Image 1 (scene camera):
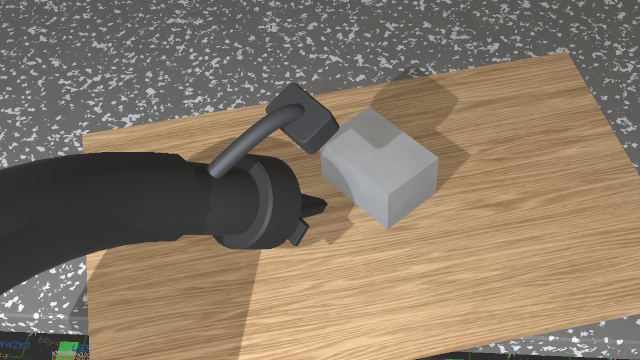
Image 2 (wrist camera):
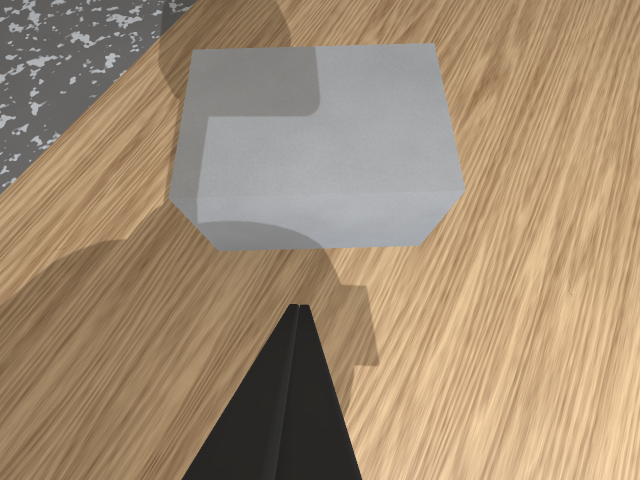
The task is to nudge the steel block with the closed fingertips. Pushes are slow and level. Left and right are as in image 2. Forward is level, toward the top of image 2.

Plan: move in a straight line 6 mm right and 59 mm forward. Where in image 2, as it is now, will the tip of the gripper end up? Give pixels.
(315, 181)

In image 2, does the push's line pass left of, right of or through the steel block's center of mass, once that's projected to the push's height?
Through it

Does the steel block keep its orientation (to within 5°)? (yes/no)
yes
